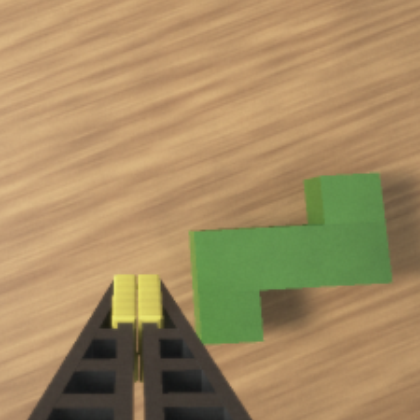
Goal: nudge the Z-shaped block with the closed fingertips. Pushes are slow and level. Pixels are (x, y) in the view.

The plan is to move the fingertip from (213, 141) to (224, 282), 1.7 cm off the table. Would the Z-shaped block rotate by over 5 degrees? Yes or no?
Yes
